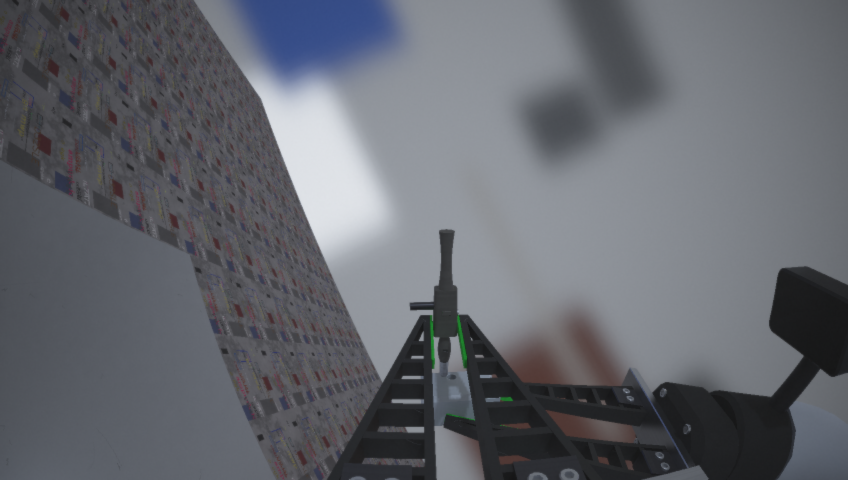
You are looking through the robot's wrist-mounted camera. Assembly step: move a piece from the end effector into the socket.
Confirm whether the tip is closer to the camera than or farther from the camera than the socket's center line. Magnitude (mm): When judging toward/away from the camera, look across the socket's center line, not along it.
Farther, 0.3 mm

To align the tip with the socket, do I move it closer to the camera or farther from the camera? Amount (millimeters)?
Closer, 0.3 mm

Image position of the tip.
(443, 375)

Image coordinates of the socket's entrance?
(451, 377)

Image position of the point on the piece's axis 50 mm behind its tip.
(446, 275)

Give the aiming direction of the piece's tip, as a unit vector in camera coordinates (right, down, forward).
[0.00, 0.97, 0.26]

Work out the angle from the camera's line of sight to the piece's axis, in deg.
56°

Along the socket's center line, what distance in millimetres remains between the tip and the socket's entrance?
0.7 mm

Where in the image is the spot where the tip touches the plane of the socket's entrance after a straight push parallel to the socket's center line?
(443, 376)

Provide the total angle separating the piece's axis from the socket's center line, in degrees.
0°
